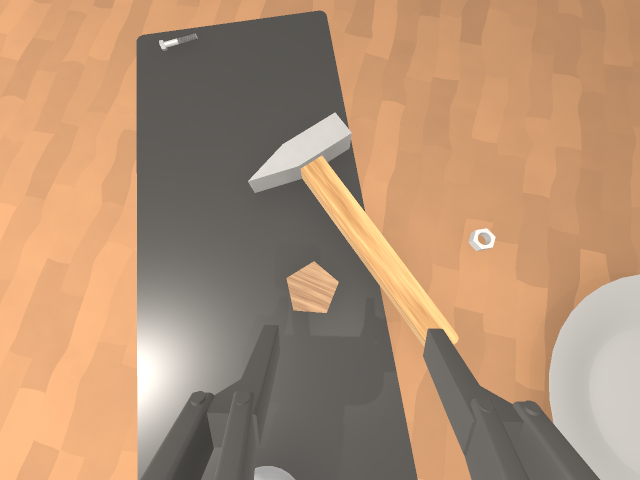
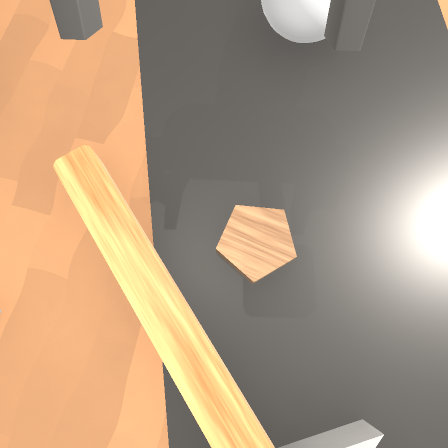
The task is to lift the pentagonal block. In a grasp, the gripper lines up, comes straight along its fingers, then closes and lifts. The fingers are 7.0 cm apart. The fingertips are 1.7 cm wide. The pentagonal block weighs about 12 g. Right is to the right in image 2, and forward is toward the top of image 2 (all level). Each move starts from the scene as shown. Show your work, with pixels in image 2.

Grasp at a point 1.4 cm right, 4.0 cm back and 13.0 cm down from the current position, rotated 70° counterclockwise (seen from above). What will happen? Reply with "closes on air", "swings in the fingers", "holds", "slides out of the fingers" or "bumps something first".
Open fingertips: (217, 303) and (259, 200)
Their height above the table: 0.8 cm
Way in: a finger hits the hammer at (181, 296).
Answer: bumps something first

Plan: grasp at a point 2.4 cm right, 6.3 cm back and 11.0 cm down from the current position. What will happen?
Open fingertips: (196, 281) and (323, 287)
Their height above the table: 2.9 cm
Way in: clear.
Between the pads: nothing. They close 2.0 cm to the side of it.
Answer: The fingers miss it, and close on air.
